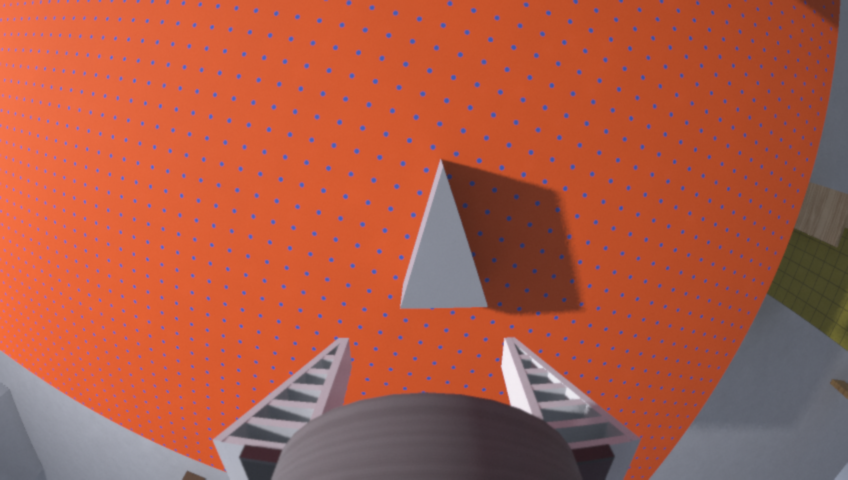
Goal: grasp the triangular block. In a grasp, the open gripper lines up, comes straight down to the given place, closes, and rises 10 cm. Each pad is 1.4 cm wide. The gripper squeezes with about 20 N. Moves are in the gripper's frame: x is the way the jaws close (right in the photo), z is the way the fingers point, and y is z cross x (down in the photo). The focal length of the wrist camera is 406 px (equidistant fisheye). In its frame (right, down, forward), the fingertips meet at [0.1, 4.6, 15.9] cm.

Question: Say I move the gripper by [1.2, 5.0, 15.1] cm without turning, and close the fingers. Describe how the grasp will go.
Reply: A finger hits the triangular block on the way in.

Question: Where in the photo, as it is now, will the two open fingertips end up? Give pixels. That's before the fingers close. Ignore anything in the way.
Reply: [402, 299] and [481, 298]

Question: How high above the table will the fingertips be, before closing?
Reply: 1.6 cm

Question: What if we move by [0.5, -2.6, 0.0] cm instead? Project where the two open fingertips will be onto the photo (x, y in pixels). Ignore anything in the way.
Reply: [358, 296] and [522, 295]

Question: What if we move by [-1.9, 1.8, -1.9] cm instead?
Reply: [300, 411] and [456, 416]

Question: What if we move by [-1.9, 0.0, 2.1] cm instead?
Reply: [318, 325] and [454, 327]

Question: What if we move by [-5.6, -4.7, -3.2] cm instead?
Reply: [161, 272] and [338, 277]

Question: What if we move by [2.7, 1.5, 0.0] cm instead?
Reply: [416, 383] and [559, 378]

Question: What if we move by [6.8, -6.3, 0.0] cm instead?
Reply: [531, 199] and [677, 203]

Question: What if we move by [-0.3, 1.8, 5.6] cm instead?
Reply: [364, 323] and [478, 323]
